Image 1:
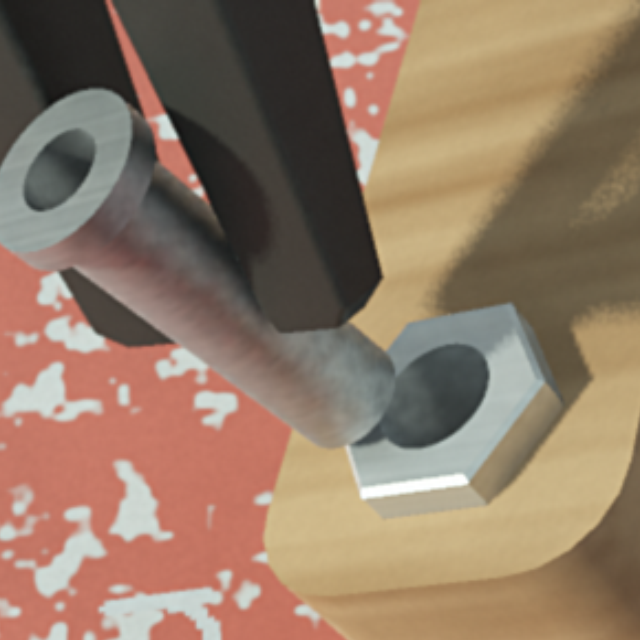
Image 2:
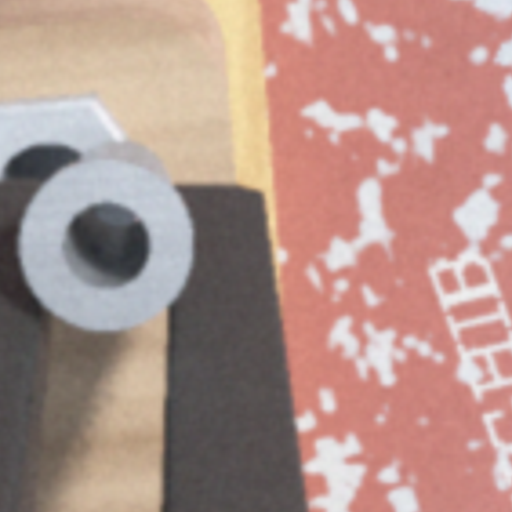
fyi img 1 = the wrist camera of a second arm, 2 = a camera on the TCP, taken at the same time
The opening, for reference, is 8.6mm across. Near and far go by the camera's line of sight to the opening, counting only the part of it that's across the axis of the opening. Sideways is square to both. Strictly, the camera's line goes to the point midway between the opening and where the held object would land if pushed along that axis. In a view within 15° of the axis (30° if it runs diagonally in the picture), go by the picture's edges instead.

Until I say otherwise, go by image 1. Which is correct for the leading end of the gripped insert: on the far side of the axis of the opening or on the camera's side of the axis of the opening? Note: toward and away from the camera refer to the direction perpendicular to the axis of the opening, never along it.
far side

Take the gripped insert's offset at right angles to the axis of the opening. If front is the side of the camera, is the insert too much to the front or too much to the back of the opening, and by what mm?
Too much to the back, 3.8 mm.

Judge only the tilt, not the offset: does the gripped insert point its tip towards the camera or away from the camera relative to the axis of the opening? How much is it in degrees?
4 degrees away

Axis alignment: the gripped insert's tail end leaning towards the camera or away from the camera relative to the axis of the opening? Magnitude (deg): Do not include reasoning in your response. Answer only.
4 degrees towards

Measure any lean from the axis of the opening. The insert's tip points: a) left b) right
b
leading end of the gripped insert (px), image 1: (347, 396)
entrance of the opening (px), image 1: (434, 395)
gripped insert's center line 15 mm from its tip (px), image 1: (200, 280)
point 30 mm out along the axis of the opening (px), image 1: (150, 83)
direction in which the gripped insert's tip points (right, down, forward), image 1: [0.49, 0.36, 0.79]
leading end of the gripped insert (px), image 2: (120, 190)
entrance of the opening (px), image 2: (49, 195)
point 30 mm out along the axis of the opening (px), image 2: (8, 315)
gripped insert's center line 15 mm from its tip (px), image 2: (113, 218)
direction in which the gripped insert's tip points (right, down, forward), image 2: [-0.01, -0.11, 0.99]
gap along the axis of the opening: 0.20 cm
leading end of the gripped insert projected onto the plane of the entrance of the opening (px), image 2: (121, 184)
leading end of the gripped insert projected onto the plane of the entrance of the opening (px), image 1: (363, 412)

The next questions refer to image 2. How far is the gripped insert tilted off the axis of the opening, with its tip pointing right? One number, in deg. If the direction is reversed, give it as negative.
-1
